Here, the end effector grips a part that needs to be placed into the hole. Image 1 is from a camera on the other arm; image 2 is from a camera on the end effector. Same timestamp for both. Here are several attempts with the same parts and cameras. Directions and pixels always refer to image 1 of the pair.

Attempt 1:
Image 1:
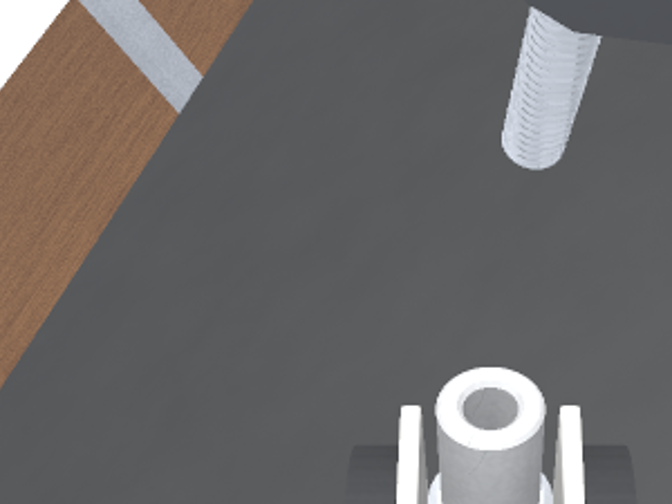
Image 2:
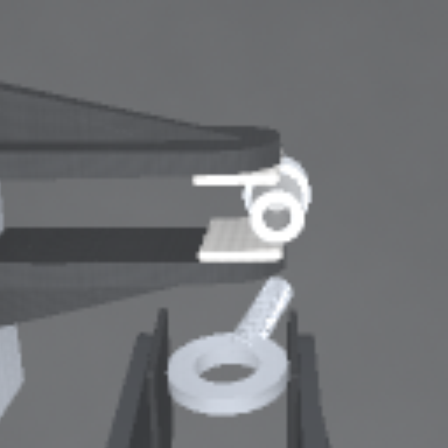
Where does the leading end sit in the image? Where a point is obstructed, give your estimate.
(533, 142)

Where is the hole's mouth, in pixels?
(490, 404)

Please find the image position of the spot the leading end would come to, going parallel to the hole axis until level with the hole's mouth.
(523, 405)

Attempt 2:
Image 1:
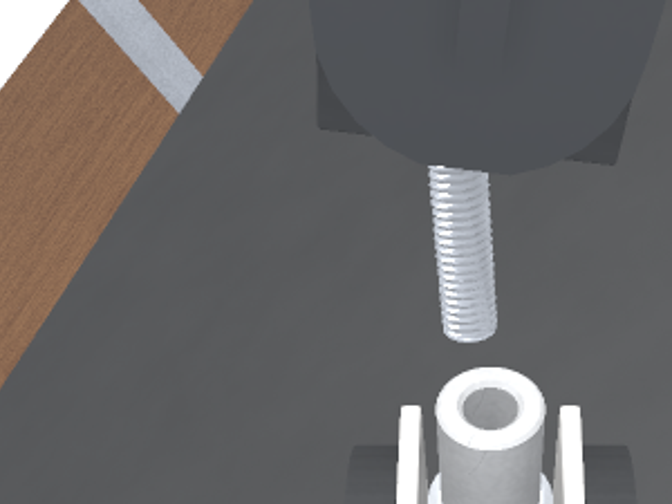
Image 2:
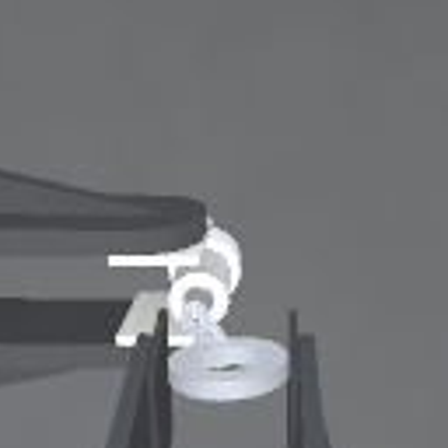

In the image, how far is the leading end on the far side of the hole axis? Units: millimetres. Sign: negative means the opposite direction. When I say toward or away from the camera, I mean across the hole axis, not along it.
0

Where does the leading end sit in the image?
(470, 329)

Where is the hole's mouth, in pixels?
(490, 404)

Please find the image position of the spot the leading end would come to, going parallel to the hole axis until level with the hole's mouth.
(471, 404)

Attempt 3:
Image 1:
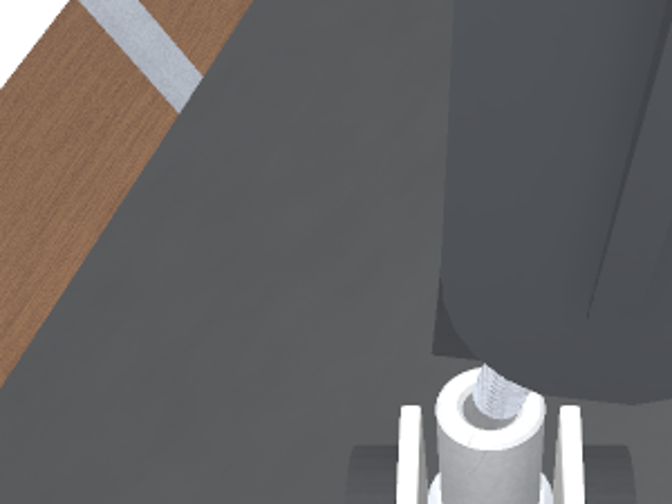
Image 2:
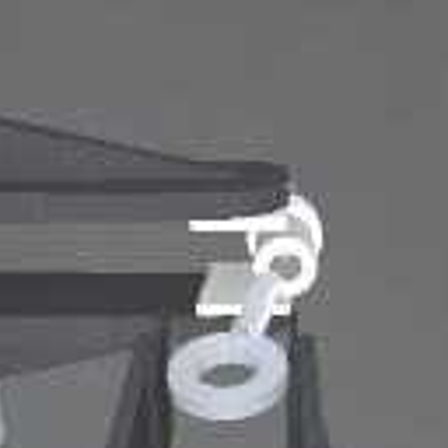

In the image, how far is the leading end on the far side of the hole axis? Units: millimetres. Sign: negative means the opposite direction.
-3

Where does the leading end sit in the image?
(497, 396)

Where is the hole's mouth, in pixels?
(490, 404)

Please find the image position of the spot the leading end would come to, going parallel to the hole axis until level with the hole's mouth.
(497, 426)

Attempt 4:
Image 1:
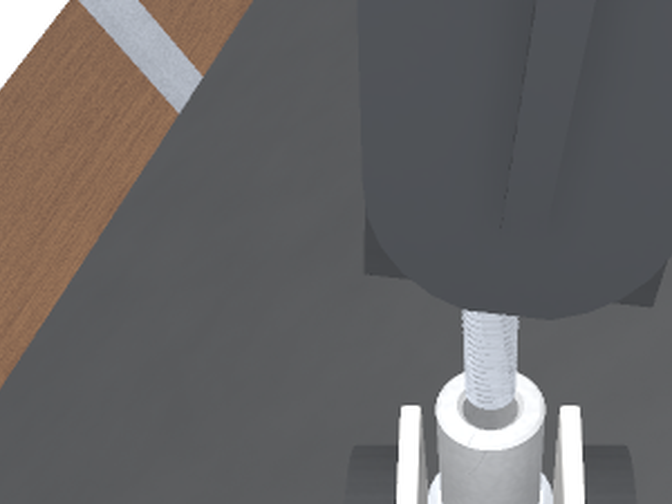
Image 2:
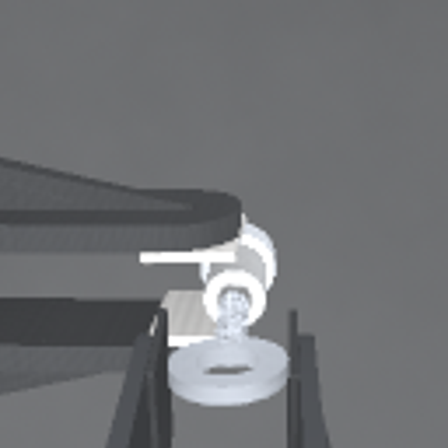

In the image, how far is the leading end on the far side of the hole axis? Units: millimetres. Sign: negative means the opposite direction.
0

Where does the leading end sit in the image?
(490, 391)

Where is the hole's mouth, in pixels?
(490, 404)

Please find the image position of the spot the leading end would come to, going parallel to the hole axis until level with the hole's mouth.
(490, 404)
